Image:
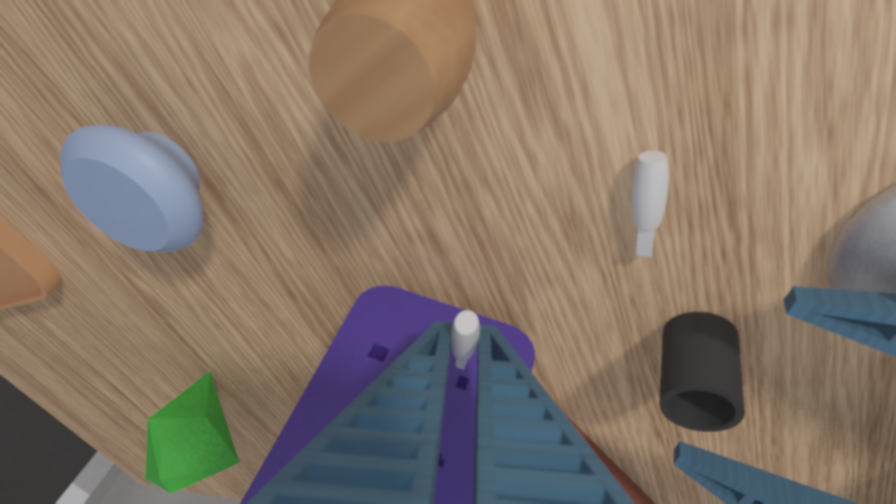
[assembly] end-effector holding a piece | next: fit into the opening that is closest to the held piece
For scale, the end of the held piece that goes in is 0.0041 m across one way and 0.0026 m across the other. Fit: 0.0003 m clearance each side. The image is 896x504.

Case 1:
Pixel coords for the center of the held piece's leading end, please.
(462, 362)

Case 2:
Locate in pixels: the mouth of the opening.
(462, 381)

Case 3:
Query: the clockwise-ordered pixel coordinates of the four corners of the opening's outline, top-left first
(459, 374), (469, 377), (465, 389), (455, 386)

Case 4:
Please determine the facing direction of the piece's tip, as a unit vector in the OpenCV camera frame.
[-0.01, 0.48, 0.87]

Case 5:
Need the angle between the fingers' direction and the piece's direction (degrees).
49 deg

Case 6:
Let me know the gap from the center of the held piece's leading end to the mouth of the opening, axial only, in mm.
8.9 mm

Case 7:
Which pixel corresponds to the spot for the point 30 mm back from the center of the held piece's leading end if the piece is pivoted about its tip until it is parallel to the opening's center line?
(479, 298)

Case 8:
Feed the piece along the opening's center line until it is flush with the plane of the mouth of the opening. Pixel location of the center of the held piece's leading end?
(457, 377)

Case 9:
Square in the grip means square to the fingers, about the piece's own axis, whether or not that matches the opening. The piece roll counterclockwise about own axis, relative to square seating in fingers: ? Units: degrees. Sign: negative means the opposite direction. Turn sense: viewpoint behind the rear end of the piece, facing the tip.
-15

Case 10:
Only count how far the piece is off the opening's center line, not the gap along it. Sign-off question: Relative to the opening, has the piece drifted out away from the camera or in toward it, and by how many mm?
Out away from the camera, 0.9 mm

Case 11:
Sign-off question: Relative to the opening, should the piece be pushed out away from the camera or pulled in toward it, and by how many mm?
In toward the camera, 0.9 mm

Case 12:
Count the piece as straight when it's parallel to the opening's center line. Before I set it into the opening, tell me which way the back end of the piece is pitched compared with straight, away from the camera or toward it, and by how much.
Toward the camera by 16°

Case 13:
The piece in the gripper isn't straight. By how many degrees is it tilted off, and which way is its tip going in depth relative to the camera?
16°, tip away from the camera

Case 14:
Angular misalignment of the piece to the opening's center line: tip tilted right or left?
Right

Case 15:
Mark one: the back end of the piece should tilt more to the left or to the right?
right

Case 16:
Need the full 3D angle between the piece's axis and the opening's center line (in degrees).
16 deg
